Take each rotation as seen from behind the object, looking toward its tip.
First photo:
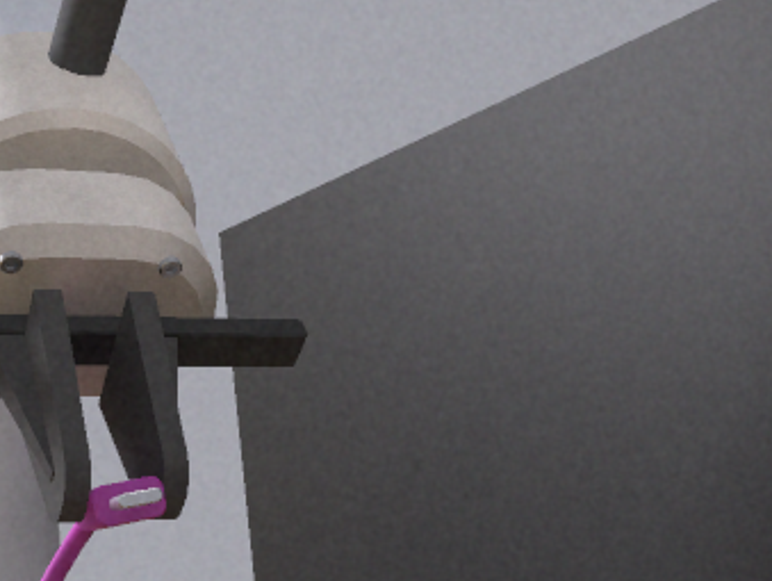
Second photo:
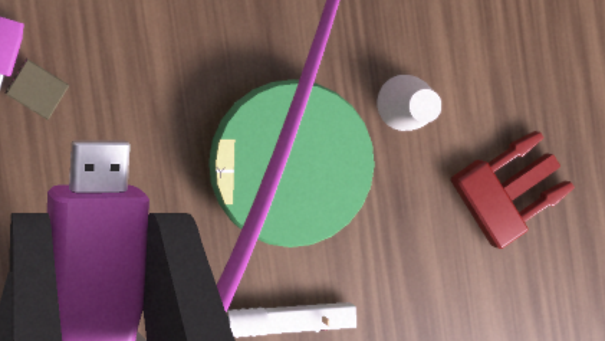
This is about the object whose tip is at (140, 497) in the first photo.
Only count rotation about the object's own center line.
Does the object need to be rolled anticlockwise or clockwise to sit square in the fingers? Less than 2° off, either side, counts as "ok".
anticlockwise

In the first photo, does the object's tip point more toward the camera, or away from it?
toward
